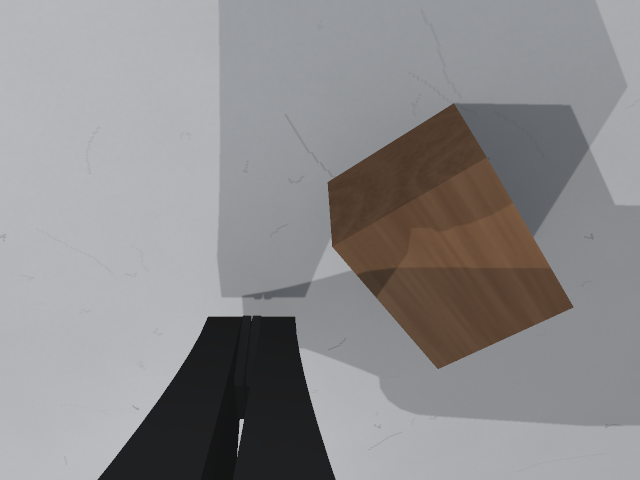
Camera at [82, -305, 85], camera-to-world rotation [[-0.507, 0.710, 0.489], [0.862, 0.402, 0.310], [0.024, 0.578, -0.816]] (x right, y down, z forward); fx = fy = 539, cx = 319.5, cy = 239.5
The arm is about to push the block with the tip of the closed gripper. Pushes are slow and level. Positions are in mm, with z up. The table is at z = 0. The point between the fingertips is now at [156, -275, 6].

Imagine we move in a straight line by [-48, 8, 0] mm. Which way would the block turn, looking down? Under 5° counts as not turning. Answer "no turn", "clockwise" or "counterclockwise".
clockwise

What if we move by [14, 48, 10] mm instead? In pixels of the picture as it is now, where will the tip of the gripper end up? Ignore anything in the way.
[412, 473]
